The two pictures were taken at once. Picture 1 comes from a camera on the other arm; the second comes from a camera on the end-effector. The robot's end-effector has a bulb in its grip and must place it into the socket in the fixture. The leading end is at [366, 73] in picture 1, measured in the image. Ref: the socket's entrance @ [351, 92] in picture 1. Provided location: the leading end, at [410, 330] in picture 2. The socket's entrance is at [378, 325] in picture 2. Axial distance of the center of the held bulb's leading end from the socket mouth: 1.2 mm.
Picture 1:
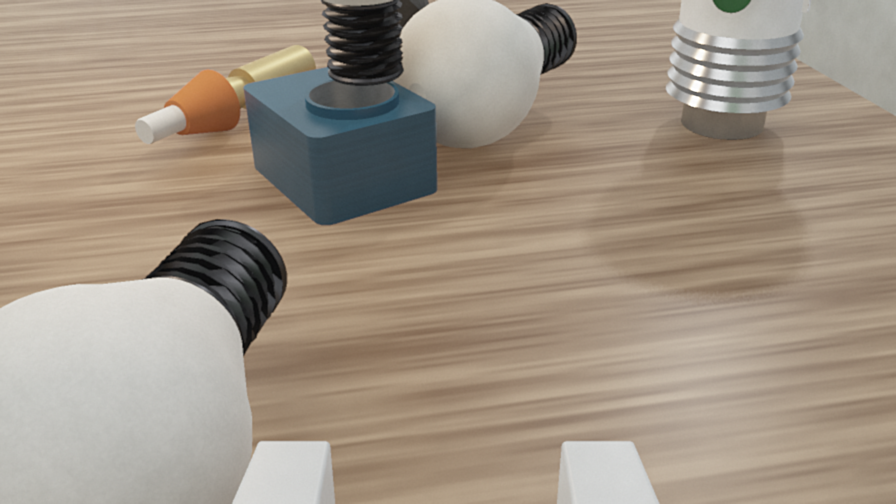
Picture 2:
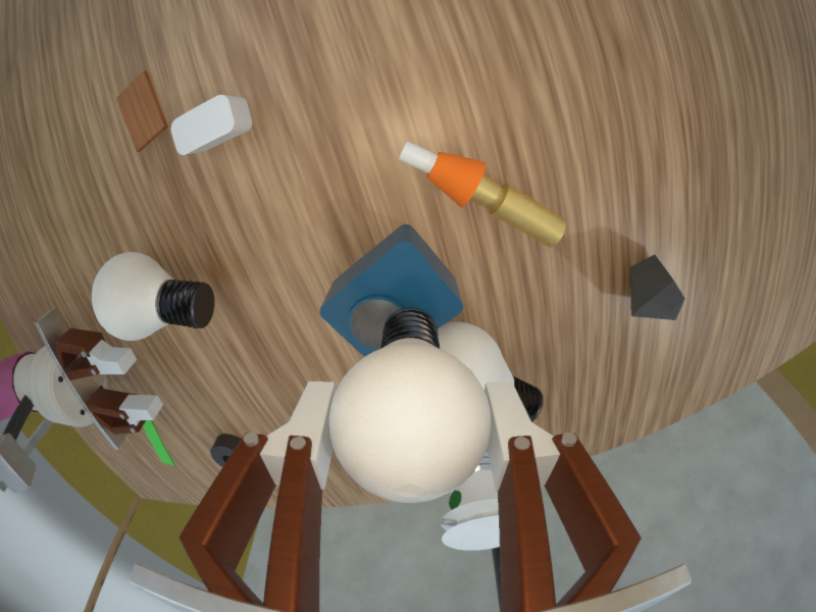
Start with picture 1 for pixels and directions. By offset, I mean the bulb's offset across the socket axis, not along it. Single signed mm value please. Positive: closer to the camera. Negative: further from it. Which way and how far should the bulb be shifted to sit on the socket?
14
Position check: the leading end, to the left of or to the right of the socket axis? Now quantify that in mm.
5 mm right
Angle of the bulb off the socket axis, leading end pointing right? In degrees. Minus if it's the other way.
0
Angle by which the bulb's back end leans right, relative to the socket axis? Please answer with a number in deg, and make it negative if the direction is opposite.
0
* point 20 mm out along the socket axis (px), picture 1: [347, 30]
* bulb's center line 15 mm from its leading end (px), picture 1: [363, 29]
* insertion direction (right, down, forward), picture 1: [0.01, 0.86, 0.51]
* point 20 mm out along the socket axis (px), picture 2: [374, 350]
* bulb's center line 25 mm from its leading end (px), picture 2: [410, 363]
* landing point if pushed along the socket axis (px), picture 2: [410, 328]
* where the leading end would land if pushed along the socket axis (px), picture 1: [366, 77]
